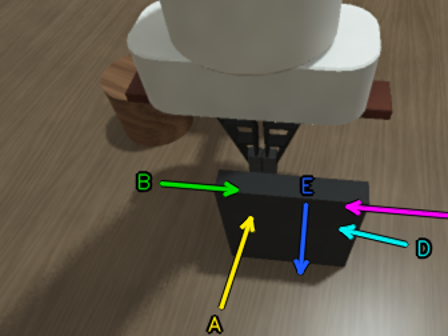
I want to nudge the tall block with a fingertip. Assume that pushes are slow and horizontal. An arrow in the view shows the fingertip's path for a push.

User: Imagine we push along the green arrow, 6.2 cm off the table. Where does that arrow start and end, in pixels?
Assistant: From (161, 183) to (236, 190)

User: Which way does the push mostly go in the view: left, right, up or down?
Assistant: right

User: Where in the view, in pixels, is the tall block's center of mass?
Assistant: (289, 224)

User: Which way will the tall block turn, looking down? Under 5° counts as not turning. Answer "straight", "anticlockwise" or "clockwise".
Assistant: straight
